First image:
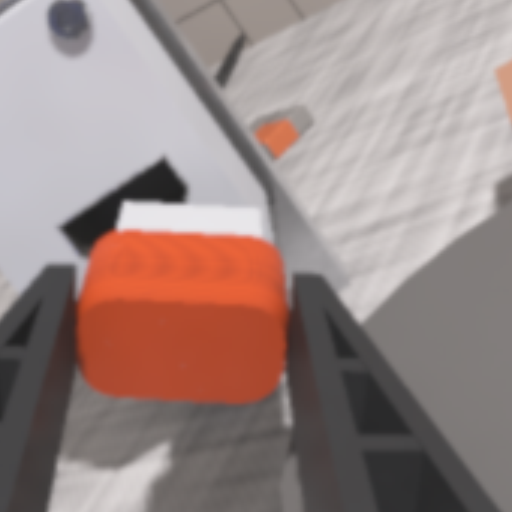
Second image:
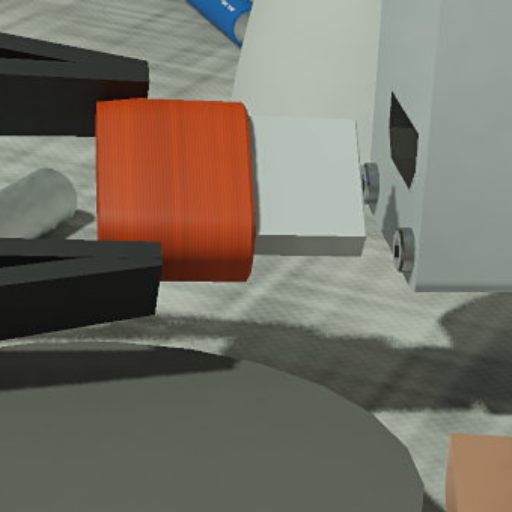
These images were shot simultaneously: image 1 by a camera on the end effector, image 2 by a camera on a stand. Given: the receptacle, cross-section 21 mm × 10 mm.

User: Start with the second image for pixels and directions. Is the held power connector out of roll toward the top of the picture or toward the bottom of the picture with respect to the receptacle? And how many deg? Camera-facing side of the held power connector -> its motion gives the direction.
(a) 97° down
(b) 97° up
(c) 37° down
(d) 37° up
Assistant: c
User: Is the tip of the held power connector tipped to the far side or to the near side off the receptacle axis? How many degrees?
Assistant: 2° to the near side
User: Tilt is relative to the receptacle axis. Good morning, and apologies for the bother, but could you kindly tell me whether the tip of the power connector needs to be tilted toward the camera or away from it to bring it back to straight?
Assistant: Away
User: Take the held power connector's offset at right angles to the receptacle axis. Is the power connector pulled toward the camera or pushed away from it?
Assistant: pulled
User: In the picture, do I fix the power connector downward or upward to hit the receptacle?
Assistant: Fix it upward in the picture.
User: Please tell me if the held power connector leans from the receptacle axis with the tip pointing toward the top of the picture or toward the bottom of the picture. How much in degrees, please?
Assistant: 0°
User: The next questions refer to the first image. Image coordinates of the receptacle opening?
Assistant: [129, 216]
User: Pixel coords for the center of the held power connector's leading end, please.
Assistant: [190, 234]
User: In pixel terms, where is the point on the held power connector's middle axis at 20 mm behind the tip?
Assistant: [185, 290]
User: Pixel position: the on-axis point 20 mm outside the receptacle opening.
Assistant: [120, 265]
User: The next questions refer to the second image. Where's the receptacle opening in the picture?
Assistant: [402, 142]
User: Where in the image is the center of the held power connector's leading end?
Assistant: [357, 194]
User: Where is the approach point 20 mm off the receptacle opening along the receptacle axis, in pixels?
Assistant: [271, 139]
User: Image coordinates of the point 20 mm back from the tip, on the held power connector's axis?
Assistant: [221, 191]
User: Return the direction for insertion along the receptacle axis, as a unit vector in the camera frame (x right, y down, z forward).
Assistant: [0.94, -0.02, 0.34]
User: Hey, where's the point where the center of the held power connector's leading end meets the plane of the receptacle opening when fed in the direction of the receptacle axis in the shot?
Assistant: [410, 195]
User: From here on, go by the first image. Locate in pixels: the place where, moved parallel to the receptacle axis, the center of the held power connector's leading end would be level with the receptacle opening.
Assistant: [191, 215]
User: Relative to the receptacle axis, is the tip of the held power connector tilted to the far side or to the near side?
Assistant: near side
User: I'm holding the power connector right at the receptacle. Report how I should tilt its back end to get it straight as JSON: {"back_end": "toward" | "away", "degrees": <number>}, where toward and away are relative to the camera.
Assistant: {"back_end": "toward", "degrees": 2}
